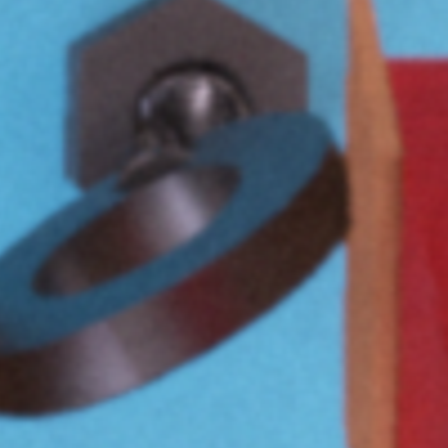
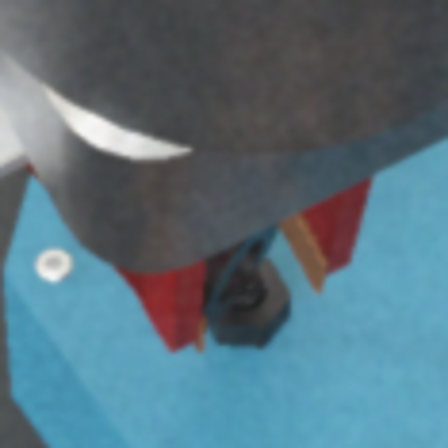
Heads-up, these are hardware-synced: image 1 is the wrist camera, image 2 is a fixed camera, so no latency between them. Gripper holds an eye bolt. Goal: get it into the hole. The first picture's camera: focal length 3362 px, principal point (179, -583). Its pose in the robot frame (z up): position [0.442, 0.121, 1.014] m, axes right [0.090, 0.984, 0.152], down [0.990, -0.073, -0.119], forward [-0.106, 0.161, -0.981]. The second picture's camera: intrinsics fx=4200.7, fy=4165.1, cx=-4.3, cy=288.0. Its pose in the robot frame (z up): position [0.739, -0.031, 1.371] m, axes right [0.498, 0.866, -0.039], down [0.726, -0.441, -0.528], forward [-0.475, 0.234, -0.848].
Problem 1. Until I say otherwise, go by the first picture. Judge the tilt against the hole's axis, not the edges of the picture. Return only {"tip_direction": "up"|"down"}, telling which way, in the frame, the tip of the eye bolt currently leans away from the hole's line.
{"tip_direction": "up"}
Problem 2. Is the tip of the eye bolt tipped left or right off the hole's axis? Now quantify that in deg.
Right, 15°
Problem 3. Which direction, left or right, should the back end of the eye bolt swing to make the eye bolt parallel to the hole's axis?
Right
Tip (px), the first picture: (196, 125)
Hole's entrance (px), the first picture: (194, 121)
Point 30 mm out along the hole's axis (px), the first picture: (301, 180)
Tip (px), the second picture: (244, 287)
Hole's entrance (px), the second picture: (244, 291)
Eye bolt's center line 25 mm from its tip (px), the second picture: (226, 254)
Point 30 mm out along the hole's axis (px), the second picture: (246, 182)
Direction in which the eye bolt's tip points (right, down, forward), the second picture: [0.16, 0.19, 0.97]
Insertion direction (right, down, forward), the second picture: [0.04, 0.53, 0.85]
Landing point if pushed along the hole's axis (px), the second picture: (244, 292)
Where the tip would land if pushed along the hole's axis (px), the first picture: (192, 123)
